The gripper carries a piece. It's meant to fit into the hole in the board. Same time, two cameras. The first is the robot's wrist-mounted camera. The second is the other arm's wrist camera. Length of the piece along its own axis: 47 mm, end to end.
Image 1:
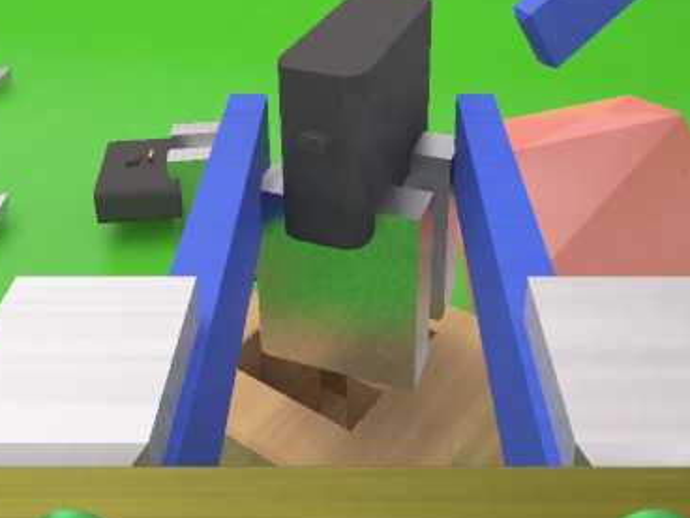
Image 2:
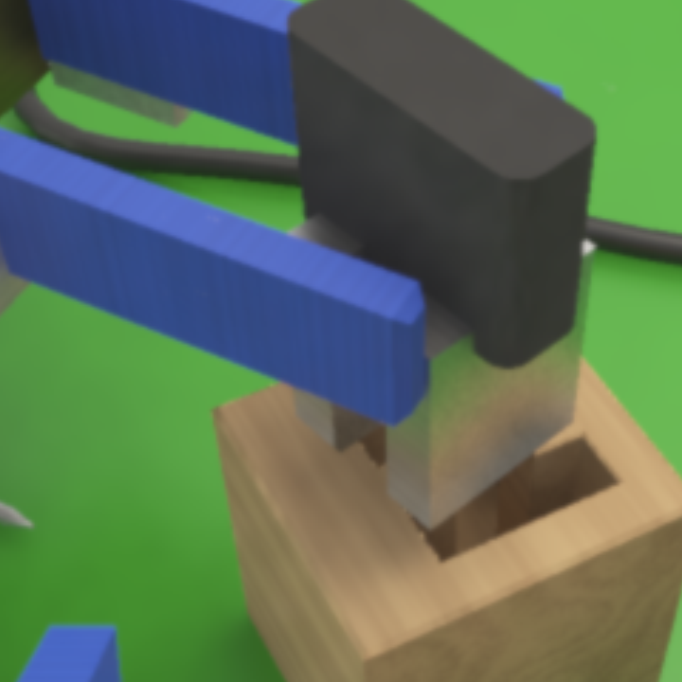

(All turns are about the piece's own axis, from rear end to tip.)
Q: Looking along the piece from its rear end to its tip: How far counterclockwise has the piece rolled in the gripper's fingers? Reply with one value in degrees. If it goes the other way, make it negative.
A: -20

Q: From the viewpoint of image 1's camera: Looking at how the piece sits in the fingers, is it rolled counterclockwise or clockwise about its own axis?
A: clockwise
